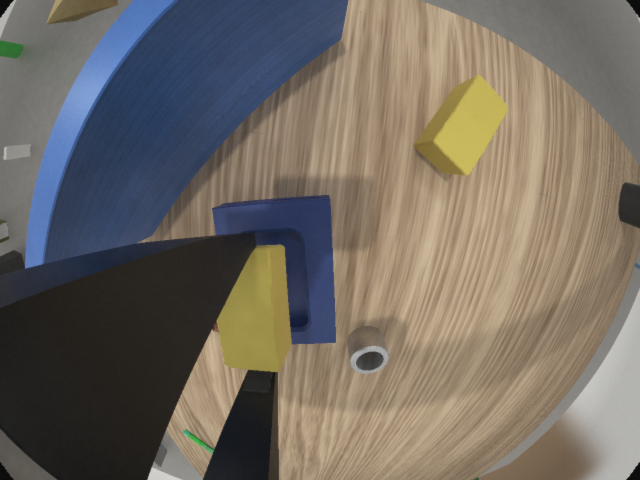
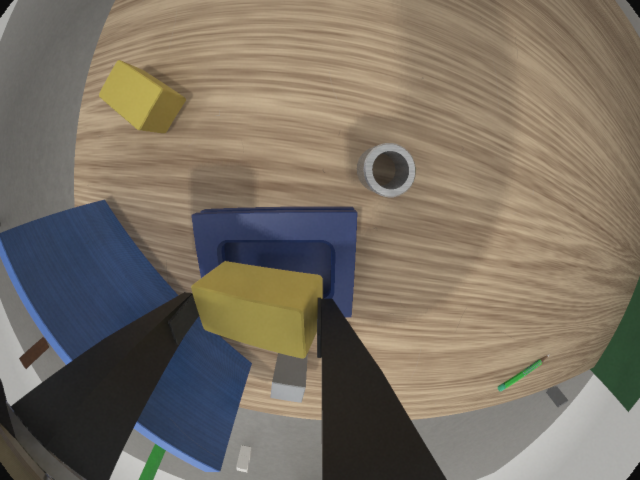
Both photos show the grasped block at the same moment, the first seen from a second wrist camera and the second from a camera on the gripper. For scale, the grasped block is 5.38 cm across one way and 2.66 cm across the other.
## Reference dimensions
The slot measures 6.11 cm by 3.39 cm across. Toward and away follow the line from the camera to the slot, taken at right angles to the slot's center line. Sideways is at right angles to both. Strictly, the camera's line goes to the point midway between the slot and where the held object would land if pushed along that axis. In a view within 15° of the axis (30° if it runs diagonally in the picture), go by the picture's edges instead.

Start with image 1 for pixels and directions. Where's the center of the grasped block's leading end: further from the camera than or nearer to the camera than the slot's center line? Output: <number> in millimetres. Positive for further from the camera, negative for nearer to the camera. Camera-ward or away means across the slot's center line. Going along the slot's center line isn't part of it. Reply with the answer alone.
1.6
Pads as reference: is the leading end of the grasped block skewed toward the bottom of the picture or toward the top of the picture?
Down
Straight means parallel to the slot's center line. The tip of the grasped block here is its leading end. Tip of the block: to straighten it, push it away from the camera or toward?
Toward
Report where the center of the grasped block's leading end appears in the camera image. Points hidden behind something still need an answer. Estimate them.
(262, 298)
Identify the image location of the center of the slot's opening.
(274, 286)
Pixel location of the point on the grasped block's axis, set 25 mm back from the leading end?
(245, 313)
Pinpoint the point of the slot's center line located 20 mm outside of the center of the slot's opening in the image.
(267, 305)
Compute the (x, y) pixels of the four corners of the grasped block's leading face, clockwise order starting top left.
(236, 247), (283, 245), (290, 345), (246, 342)
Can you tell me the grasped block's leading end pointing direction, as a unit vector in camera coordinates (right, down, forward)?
[0.08, -0.03, 1.00]
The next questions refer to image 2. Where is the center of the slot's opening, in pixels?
(274, 273)
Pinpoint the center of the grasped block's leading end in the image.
(270, 290)
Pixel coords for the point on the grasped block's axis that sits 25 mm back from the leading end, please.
(245, 320)
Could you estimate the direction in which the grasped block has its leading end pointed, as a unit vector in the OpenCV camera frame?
[0.27, -0.34, 0.90]
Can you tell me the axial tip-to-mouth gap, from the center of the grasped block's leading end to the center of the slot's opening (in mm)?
12.9 mm
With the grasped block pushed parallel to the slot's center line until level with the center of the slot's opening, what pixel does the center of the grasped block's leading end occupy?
(275, 279)
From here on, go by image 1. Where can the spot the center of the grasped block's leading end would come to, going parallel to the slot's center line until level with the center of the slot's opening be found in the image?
(267, 286)
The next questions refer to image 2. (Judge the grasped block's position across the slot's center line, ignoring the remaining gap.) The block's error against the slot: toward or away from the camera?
Away
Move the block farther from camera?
No
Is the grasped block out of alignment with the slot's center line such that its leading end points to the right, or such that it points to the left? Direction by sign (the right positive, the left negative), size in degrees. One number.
13
